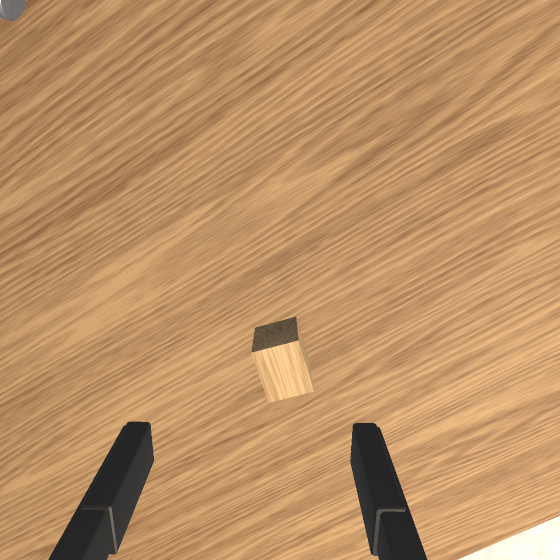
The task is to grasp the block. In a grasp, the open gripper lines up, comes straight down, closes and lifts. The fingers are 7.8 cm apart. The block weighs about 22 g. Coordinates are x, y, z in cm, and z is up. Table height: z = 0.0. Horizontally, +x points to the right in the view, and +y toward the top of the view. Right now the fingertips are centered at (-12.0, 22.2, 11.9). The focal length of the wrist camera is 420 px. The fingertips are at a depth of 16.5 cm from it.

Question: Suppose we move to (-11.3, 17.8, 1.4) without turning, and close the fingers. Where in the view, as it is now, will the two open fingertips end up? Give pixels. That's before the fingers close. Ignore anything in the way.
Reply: (214, 392) and (332, 392)

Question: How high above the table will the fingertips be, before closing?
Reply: 1.4 cm

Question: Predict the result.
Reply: A finger catches its edge, and pushes it aside.
